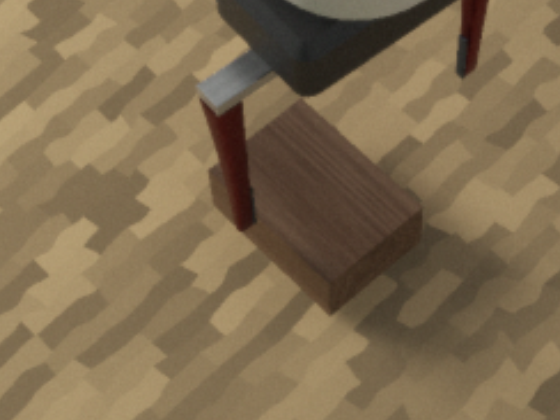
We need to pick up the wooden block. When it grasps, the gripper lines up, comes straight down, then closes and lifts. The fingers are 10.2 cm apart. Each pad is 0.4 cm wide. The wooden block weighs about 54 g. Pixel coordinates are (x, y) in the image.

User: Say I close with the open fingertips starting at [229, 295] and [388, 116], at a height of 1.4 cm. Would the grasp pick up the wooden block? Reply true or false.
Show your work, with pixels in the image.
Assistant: Way in: clear.
The fingers overlap it by 1.3 cm from their tips.
Width at the pads: 4.9 cm
Once gripped, the pads press on it about 10° from head-on.
Weight: about 54 g
Center of mass: [315, 205], 0.2 cm horizontally from the middle of where it's gripped
The pads can hold that.
Answer: true
